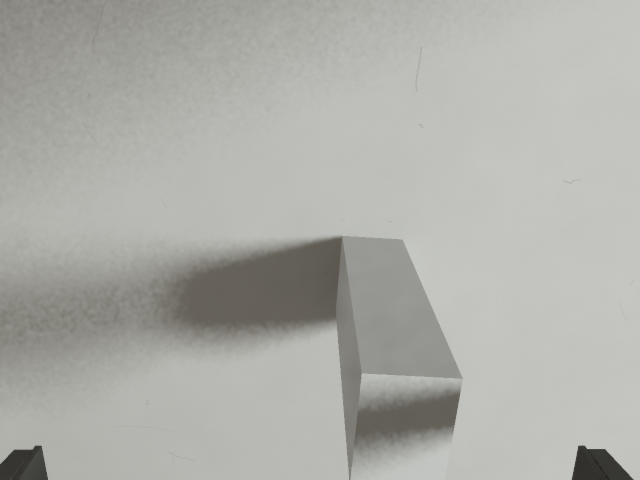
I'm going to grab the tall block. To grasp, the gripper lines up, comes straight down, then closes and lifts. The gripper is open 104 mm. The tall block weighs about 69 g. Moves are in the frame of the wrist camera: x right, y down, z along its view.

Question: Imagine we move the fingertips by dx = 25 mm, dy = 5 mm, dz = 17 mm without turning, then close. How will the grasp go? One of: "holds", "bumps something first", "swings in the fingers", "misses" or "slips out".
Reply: misses

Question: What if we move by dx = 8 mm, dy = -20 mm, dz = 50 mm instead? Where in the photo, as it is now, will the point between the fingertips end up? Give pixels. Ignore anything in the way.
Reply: (342, 331)

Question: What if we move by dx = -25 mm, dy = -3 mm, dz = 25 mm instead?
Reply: (211, 415)
